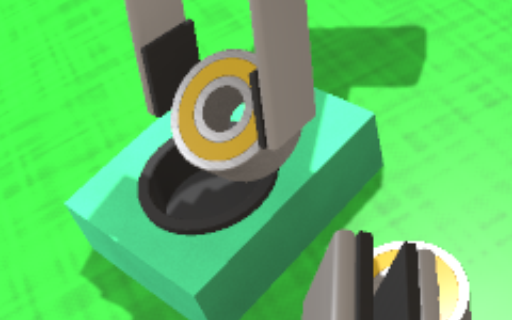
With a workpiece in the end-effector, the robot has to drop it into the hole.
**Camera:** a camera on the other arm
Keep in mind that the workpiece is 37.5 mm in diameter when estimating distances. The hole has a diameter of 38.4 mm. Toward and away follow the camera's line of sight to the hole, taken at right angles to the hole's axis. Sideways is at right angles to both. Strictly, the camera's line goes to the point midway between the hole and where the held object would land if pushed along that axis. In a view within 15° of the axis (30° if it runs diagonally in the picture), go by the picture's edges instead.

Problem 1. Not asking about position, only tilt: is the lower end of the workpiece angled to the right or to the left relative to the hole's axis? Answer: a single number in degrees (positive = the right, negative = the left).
22
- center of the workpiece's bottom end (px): (249, 122)
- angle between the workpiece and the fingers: 44°
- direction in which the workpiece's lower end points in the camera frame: [0.34, 0.16, 0.93]
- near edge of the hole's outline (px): (219, 213)
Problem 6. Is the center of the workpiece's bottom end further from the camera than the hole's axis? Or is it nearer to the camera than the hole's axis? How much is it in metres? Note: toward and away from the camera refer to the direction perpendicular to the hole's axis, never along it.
further, 0.0019 m
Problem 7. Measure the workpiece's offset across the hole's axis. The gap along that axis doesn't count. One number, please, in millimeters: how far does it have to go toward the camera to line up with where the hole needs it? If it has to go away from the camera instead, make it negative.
+1.9 mm
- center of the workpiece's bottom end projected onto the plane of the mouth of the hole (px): (257, 147)
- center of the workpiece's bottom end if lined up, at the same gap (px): (195, 147)
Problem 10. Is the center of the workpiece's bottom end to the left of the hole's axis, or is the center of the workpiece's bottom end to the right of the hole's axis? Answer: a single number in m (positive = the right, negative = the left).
0.0182
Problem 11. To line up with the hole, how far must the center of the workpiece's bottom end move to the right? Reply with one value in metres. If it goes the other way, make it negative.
-0.0182
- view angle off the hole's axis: 47°
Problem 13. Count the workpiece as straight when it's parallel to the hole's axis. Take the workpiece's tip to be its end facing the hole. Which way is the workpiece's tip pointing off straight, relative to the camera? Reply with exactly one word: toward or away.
away
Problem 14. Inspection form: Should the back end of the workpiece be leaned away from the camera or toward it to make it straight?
The back end should be leaned 23° away from the camera.
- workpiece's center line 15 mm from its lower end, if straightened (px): (236, 87)
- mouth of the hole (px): (205, 171)
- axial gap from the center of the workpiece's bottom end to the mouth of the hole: 0.0110 m
